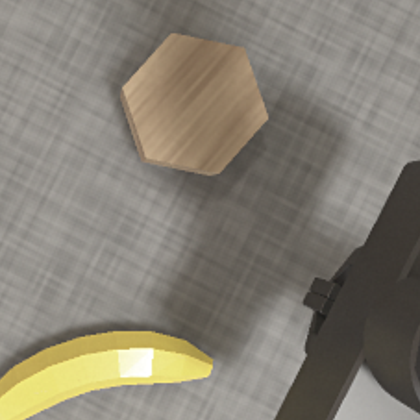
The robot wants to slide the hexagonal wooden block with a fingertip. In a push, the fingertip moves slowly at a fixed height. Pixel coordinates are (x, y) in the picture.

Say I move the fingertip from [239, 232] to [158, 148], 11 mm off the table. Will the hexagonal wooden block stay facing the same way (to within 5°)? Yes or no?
No
